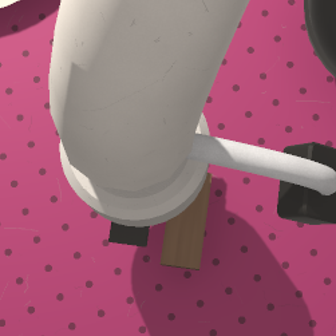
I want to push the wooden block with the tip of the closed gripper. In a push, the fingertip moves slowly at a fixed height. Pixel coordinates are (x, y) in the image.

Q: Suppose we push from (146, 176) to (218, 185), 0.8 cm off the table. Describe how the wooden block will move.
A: It slides, and turns clockwise by about 50° (seen from above).
